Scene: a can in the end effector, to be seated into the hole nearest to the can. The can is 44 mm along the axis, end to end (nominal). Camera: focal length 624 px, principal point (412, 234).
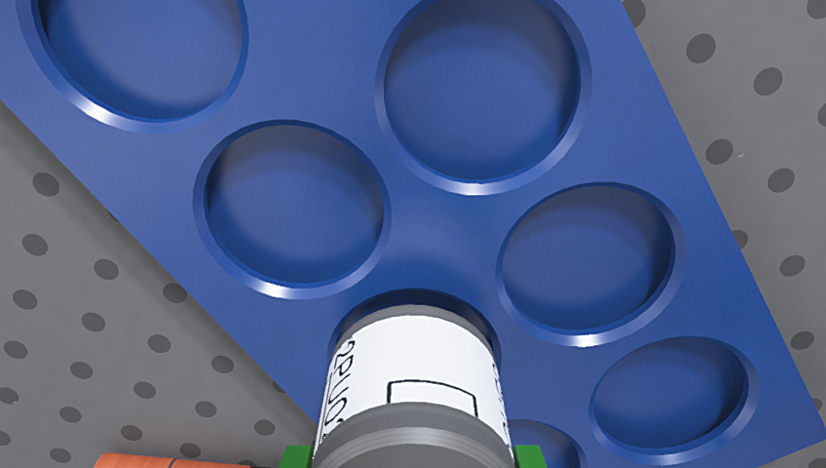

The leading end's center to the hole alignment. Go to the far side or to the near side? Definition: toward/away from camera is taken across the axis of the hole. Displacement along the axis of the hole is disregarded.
far side
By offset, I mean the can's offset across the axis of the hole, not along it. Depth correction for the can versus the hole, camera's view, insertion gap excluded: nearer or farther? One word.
farther
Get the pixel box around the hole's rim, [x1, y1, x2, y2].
[334, 294, 493, 422]
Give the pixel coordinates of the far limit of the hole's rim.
(414, 422)
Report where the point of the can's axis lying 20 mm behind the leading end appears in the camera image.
(412, 426)
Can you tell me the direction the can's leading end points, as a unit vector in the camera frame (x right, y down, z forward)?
[0.00, -0.46, 0.89]
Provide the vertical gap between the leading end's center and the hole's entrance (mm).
8.5 mm
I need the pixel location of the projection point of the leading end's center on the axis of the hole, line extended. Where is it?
(414, 383)
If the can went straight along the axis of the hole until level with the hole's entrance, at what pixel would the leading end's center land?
(412, 348)
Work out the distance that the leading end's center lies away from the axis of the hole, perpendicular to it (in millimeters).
4.7 mm
